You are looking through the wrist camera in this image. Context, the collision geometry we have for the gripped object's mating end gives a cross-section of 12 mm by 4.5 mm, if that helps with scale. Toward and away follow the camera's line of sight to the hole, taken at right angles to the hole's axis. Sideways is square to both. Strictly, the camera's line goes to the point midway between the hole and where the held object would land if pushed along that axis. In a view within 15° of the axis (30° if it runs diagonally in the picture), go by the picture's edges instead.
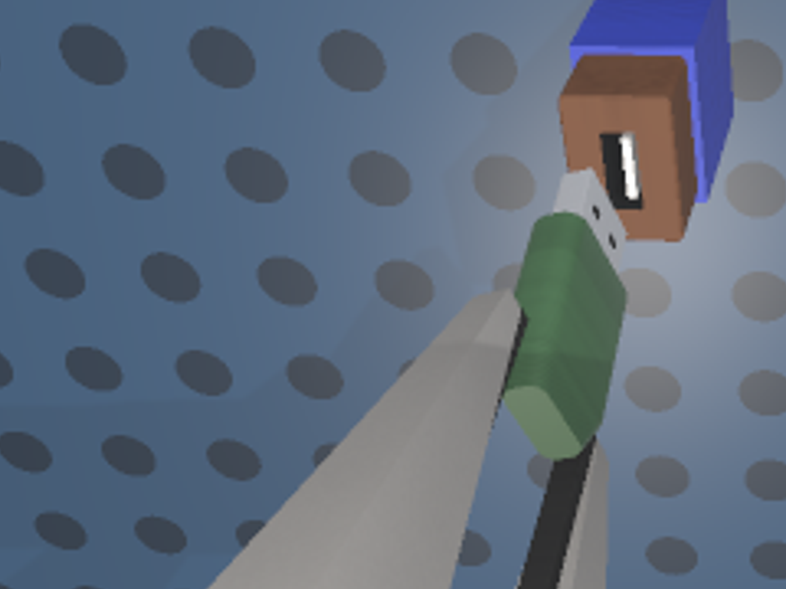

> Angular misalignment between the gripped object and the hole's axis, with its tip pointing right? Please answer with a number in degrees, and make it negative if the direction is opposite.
-6

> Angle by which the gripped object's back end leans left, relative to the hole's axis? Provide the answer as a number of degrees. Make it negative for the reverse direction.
-6

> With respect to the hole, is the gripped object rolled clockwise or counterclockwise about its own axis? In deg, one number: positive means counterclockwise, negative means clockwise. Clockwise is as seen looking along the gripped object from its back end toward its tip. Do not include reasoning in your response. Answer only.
16

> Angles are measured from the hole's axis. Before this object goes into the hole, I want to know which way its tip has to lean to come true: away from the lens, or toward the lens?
Away from the lens
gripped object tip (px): (595, 204)
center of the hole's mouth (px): (622, 171)
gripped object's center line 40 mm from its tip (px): (544, 416)
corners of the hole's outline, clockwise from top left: (599, 131), (635, 132), (644, 210), (609, 209)
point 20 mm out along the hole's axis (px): (592, 243)
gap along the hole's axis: 11.0 mm
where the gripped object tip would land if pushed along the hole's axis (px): (611, 165)
